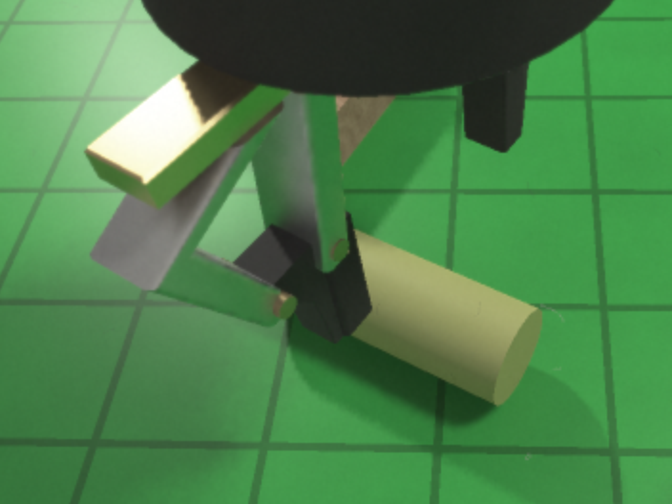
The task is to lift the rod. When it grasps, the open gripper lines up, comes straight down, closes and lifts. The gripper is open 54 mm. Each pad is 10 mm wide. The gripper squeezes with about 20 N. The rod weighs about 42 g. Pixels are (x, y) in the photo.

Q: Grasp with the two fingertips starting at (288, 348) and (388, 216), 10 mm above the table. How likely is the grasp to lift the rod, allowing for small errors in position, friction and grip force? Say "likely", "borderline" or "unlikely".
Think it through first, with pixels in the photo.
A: Way in: clear.
The fingers overlap it by 18 mm from their tips.
Width at the pads: 28 mm
Once gripped, the pads press on it head-on.
Weight: about 42 g
Center of mass: (397, 302), 21 mm horizontally from the middle of where it's gripped
The pads can hold that.
Answer: likely
